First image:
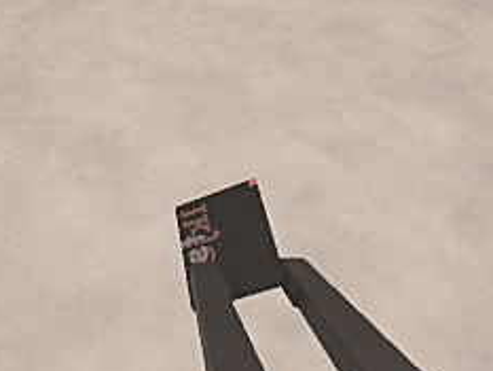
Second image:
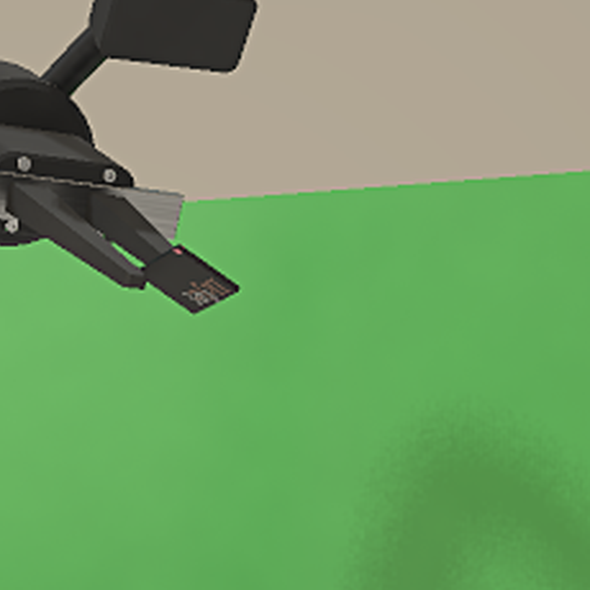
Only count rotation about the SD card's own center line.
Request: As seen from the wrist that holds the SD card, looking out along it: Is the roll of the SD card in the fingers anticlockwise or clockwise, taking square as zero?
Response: anticlockwise
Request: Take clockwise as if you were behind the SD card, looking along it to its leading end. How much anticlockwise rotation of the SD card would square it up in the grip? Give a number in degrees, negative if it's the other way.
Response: -29
